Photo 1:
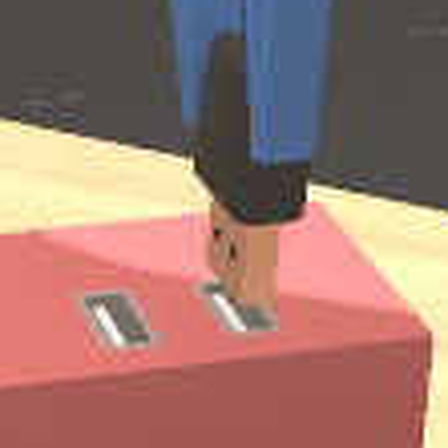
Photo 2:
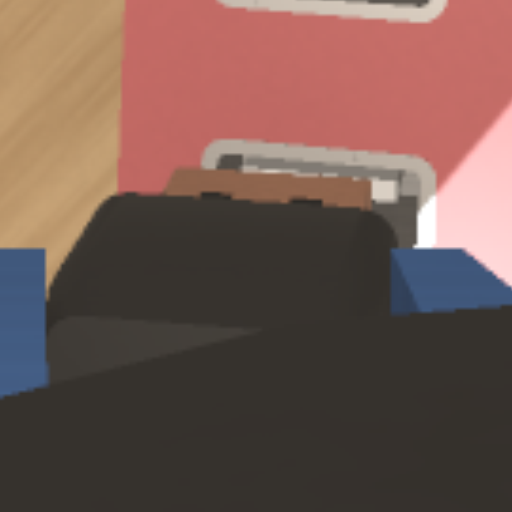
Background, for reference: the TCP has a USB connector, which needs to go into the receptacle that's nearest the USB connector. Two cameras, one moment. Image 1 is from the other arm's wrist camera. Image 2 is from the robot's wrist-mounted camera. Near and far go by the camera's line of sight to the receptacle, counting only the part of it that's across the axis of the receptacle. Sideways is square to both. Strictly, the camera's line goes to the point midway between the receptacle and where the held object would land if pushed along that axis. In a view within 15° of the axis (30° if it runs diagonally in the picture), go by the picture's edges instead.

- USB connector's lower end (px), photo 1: (238, 283)
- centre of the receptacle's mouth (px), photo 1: (236, 305)
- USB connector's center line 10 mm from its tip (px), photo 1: (245, 210)
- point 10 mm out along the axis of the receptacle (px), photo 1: (241, 233)
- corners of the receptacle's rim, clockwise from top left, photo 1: (200, 284), (238, 280), (273, 327), (233, 332)
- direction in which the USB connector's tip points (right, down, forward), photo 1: [-0.06, 0.92, 0.40]
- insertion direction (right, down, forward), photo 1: [-0.03, 0.91, 0.40]
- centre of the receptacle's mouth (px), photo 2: (316, 202)
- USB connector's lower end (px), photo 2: (272, 206)
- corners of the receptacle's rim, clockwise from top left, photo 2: (217, 152), (421, 171), (417, 252), (214, 231)
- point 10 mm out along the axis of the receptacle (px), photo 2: (297, 250)
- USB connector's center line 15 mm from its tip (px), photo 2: (236, 292)
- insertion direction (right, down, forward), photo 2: [0.22, -0.12, 0.97]
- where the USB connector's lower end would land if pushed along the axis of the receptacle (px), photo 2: (281, 187)
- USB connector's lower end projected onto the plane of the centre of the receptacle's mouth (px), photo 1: (236, 315)
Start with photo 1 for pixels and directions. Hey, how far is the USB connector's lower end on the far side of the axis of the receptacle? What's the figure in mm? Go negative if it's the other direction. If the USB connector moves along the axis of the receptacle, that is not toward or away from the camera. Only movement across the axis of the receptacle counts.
-2.4
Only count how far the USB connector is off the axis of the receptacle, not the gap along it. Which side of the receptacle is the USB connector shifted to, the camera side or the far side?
The camera side, 2.4 mm.
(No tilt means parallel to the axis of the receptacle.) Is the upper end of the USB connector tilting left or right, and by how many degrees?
Right, 2 degrees
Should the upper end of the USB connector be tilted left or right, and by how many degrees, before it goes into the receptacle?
Left, 2 degrees
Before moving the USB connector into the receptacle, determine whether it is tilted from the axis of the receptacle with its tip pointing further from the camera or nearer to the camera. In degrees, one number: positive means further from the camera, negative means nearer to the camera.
-1
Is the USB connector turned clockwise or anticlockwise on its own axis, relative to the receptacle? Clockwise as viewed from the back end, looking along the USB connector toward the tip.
anticlockwise
